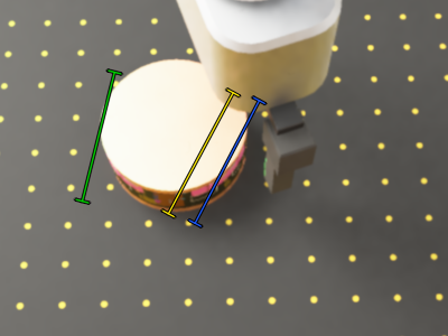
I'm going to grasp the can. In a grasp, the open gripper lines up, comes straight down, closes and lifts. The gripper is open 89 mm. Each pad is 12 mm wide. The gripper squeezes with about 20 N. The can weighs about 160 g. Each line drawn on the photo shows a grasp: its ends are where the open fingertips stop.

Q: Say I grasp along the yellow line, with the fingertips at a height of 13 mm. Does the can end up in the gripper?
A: Yes.
